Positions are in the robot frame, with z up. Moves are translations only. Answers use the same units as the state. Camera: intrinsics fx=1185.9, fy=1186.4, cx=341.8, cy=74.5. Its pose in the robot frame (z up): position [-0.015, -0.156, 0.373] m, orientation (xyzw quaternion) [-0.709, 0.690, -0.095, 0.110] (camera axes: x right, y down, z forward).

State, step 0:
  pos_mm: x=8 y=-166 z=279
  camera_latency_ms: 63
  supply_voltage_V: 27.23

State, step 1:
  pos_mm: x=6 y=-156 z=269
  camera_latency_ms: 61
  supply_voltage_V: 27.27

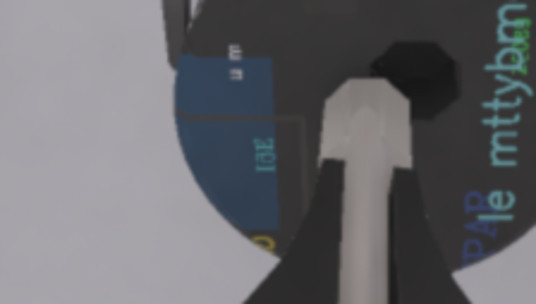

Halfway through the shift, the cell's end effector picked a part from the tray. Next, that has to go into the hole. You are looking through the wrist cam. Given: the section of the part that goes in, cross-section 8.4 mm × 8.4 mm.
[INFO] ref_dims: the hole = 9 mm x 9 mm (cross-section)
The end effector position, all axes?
x=6 y=-156 z=269
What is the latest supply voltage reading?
27.27 V
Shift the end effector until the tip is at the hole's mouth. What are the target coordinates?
x=9 y=-161 z=270
